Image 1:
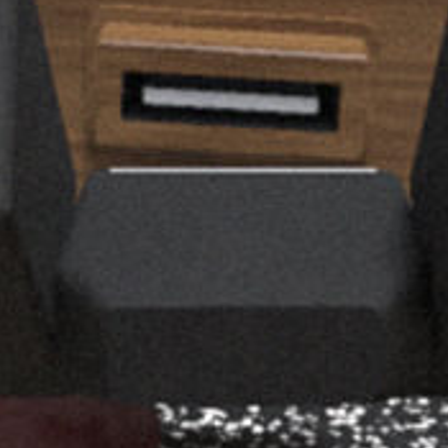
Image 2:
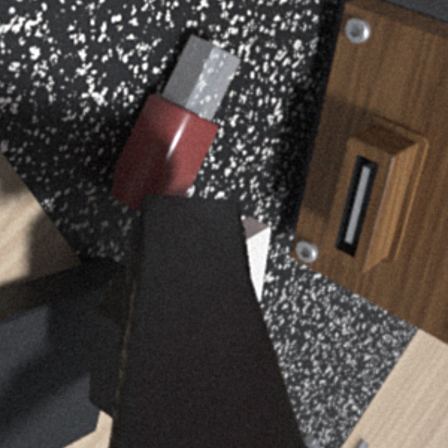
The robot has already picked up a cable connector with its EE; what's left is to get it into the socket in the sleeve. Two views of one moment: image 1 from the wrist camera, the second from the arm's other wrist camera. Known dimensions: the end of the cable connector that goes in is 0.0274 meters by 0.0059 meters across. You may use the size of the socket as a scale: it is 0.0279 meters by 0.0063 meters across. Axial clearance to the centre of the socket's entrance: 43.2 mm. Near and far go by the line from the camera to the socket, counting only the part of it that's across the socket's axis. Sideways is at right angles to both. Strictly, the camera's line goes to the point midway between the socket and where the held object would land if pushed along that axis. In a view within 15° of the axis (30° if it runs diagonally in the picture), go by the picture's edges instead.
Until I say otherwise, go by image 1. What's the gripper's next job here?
Roll the cable connector 3.4° clockwise, as seen from its rear end. Move the cable connector 2 mm to the left. Then guide it straight in.
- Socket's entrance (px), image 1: (230, 102)
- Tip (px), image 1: (242, 197)
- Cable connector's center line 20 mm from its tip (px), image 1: (243, 257)
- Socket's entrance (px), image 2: (355, 206)
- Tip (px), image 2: (252, 275)
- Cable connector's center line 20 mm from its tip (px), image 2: (194, 312)
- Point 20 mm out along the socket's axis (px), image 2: (312, 233)
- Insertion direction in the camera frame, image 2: [0.65, -0.25, 0.72]
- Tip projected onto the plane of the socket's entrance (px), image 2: (353, 211)
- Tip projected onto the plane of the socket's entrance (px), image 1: (242, 104)
